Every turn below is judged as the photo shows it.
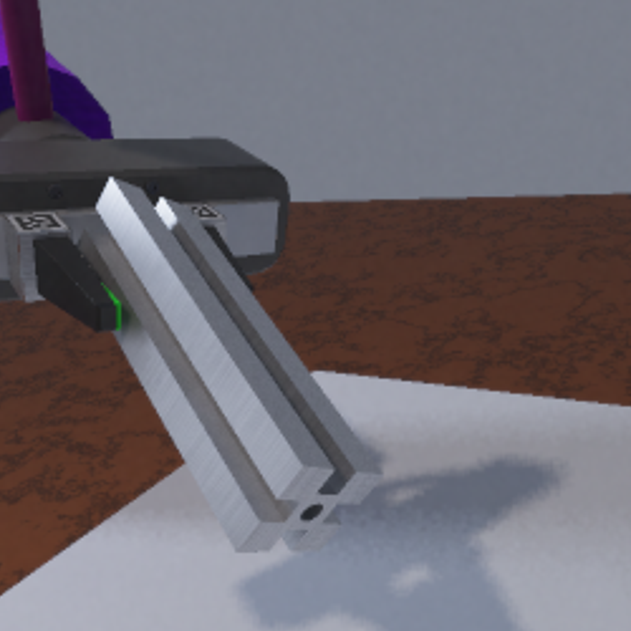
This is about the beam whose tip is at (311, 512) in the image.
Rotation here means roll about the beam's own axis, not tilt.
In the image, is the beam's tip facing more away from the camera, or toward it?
toward
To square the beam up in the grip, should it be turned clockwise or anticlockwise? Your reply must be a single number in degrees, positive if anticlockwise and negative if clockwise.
24
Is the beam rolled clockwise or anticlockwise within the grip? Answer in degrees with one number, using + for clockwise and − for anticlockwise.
24
